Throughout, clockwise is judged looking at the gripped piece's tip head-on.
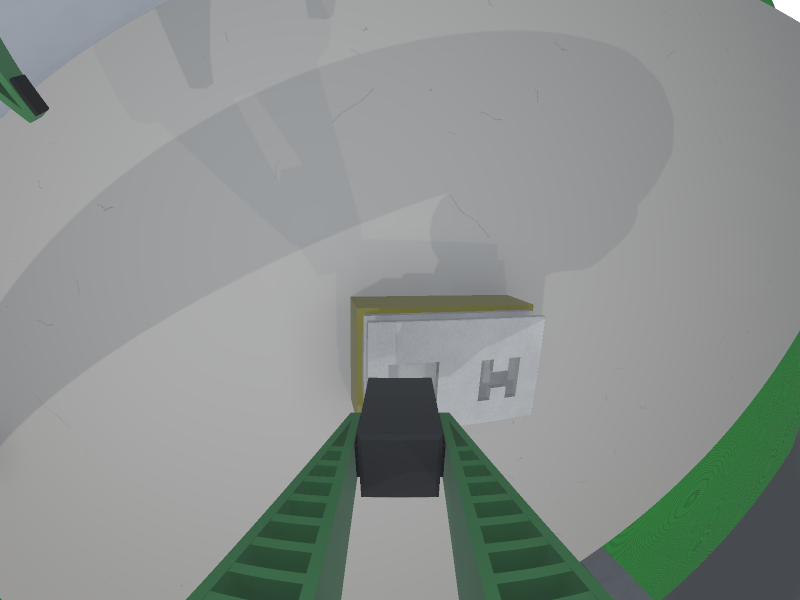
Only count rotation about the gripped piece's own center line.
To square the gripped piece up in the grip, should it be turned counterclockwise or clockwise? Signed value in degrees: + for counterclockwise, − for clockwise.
0
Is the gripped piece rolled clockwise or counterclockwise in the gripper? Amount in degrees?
0 degrees
